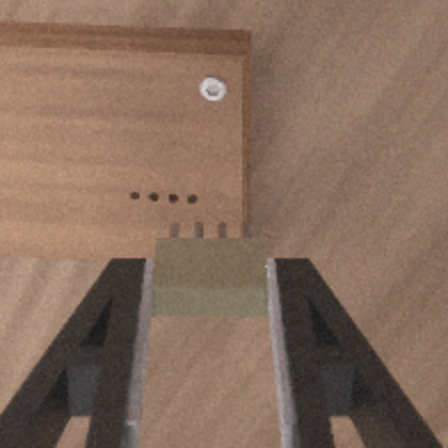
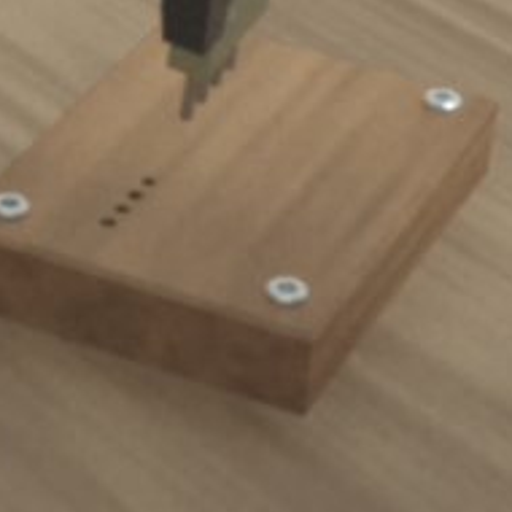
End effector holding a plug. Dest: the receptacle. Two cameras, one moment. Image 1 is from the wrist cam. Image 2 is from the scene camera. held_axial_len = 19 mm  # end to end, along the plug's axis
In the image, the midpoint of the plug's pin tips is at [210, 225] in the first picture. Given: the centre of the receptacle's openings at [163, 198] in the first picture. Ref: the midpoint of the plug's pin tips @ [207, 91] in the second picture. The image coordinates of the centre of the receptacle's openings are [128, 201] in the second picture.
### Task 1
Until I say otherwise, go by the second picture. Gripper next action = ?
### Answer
Tilt the plug's back end 4° to the left and 9° further from the camera, pivoting on its tip. Move the plug 8 mm to the left and 15 mm further from the camera. Then slide it straight in.
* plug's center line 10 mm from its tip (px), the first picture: [210, 262]
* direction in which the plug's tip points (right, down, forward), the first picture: [0.00, -0.33, 0.94]
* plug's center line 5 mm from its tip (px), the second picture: [214, 53]
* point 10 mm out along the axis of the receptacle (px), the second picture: [133, 125]
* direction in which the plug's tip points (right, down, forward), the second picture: [-0.06, 0.73, 0.68]
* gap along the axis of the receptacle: 24 mm
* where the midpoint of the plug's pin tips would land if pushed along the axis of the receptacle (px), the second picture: [190, 279]
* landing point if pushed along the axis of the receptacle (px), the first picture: [225, 140]
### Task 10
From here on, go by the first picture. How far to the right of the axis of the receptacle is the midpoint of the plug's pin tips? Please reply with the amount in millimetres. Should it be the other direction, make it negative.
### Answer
+8
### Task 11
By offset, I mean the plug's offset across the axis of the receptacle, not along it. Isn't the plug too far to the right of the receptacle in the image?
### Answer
Yes
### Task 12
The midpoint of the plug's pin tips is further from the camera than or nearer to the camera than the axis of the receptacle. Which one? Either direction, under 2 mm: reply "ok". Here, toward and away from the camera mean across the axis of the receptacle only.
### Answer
nearer
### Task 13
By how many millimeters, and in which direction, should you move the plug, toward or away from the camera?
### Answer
15 mm away from the camera
